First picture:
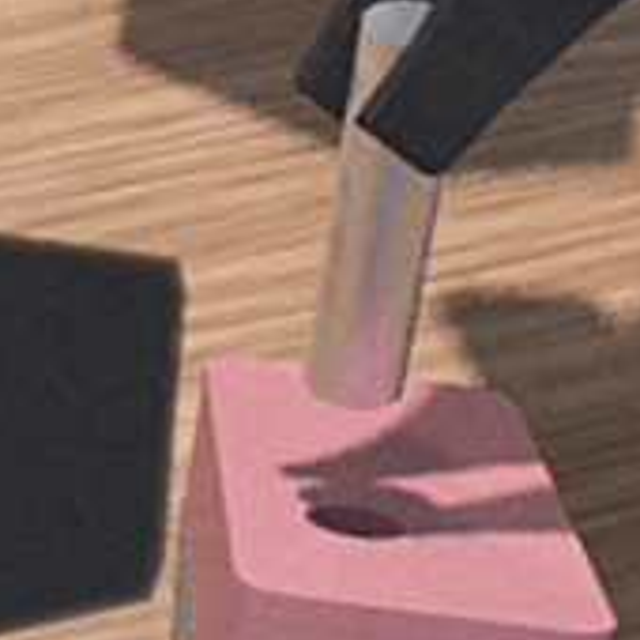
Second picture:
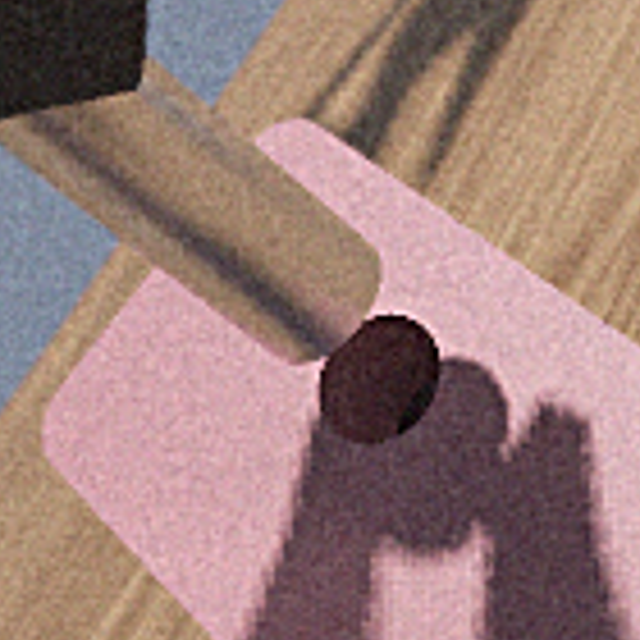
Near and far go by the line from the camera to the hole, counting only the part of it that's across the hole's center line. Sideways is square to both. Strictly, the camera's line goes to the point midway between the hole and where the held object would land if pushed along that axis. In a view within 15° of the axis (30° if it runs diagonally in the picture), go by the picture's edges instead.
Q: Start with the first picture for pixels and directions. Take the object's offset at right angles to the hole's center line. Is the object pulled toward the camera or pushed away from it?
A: pushed
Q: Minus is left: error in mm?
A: -2.3 mm
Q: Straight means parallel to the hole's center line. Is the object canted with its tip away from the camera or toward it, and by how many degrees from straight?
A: Tip away from the camera, 17°
